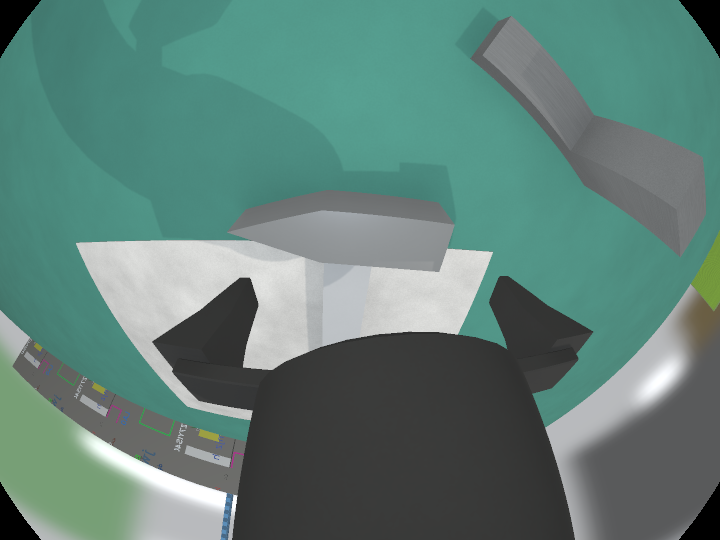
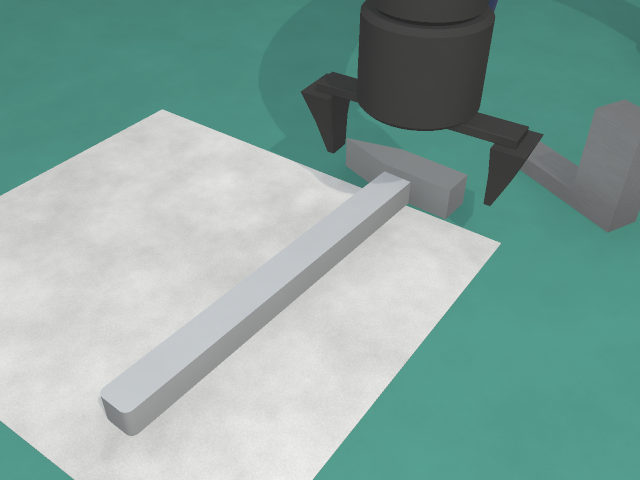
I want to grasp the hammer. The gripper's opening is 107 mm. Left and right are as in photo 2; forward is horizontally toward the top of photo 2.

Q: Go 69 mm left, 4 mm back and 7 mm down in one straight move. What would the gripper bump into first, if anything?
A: Nothing
